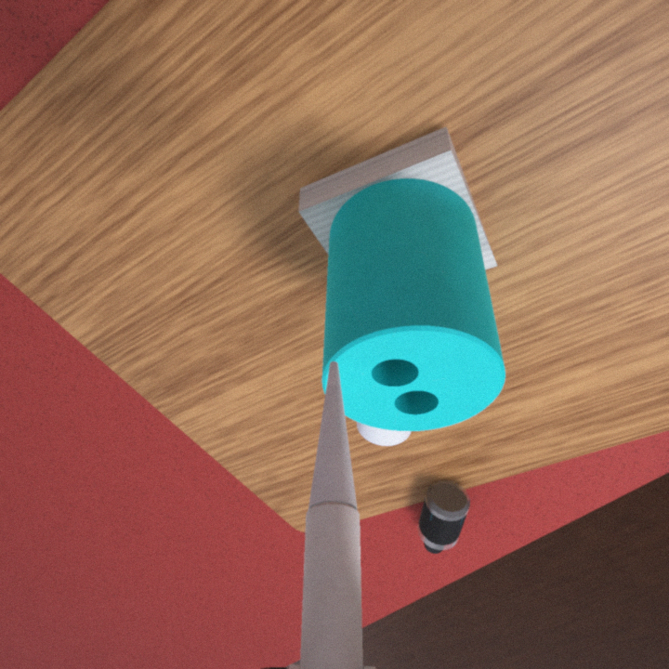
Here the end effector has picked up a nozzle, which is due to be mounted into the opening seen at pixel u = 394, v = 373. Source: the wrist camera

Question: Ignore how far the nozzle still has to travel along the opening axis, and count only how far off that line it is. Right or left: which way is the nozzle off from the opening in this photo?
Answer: It's off to the left.
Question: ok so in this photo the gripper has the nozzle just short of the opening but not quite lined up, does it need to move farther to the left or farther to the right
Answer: farther to the right
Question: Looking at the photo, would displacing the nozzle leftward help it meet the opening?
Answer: No
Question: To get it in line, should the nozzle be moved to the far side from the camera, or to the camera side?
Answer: To the far side from the camera, 14.1 mm.
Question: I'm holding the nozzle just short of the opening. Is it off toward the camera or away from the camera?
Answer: It's off toward the camera.
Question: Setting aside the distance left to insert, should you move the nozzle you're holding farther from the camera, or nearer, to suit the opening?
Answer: Farther
